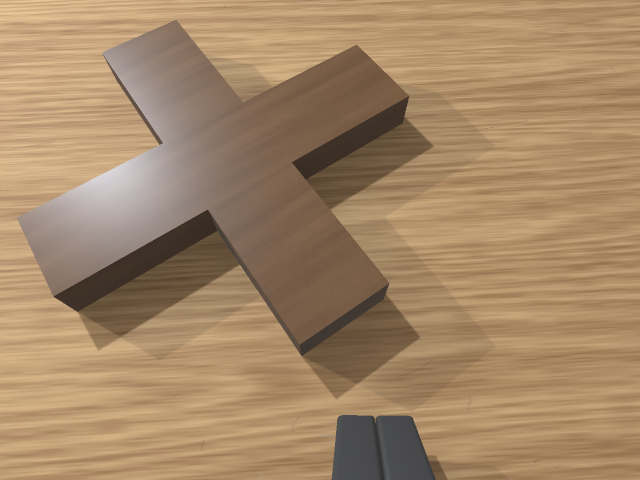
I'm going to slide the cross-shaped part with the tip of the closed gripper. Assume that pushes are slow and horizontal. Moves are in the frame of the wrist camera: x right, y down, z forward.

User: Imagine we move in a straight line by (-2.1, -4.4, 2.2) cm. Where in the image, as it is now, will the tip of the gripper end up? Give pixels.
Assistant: (295, 258)

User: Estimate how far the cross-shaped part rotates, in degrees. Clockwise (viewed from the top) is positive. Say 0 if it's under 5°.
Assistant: 0

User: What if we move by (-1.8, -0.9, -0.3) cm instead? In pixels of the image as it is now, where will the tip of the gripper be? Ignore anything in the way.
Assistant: (304, 405)

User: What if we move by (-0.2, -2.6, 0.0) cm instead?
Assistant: (366, 333)
